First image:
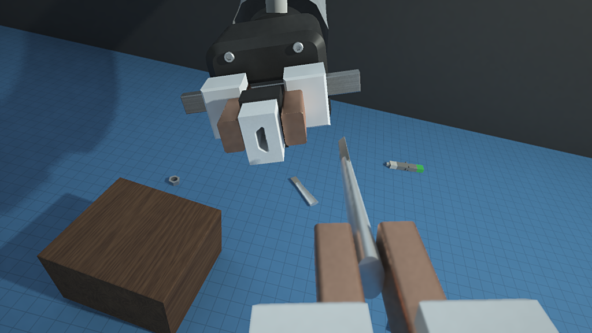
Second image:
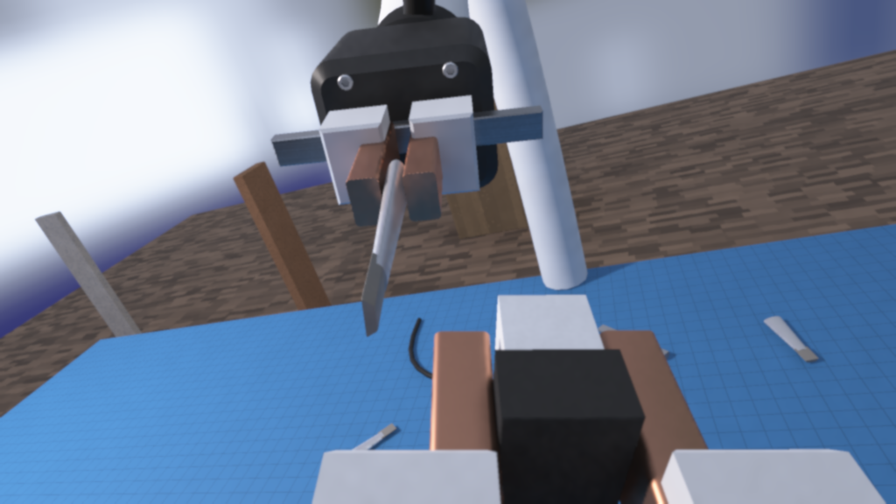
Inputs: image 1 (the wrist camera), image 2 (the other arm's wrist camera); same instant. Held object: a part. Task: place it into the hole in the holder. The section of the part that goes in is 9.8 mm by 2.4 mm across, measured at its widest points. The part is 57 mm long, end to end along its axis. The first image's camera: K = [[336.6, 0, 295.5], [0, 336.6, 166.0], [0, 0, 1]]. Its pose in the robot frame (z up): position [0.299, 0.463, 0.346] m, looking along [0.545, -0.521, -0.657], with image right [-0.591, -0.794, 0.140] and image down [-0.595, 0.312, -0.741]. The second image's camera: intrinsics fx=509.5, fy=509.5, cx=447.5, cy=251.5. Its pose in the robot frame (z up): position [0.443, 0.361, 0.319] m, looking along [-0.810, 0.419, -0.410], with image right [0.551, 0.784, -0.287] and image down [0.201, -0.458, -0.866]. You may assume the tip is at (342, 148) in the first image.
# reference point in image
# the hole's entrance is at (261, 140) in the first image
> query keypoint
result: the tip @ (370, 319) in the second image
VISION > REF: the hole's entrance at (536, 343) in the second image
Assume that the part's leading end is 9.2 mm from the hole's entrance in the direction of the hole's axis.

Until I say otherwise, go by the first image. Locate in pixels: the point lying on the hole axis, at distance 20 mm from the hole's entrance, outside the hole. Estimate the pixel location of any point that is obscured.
(256, 168)
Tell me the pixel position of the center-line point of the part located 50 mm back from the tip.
(364, 254)
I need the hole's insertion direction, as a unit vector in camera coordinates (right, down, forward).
[0.00, -0.55, 0.84]
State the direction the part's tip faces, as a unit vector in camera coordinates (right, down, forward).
[0.01, -0.55, 0.84]
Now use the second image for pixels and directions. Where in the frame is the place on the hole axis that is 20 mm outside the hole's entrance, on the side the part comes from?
(522, 274)
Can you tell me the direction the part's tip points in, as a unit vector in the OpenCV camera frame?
[-0.01, 0.56, -0.83]
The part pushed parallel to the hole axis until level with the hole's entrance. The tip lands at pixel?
(362, 354)
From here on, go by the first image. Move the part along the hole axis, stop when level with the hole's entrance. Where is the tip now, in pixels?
(339, 136)
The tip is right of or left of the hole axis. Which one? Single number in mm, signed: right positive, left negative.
30.0
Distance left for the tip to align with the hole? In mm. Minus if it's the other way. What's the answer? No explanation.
30.0
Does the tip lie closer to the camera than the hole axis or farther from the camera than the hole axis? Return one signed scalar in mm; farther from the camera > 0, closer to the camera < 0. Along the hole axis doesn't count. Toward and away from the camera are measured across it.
-1.3
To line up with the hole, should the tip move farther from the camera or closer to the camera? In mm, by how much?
Farther, 1.3 mm
